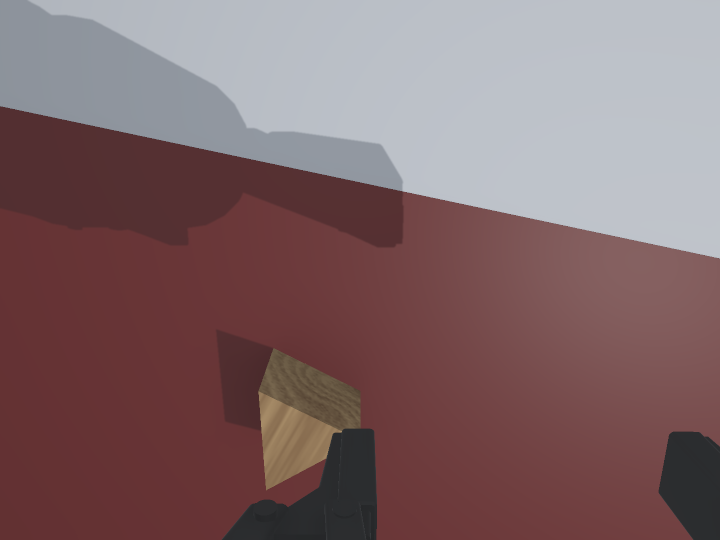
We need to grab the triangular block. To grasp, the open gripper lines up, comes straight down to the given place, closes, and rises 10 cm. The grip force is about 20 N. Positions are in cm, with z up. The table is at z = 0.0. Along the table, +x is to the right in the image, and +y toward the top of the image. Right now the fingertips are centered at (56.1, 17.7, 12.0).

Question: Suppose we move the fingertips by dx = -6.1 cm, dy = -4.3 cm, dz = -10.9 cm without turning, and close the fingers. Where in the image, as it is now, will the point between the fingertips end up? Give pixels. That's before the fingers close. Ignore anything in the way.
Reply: (311, 395)

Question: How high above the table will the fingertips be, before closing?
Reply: 1.1 cm

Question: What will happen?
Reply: It's held firmly, and lifts cleanly.
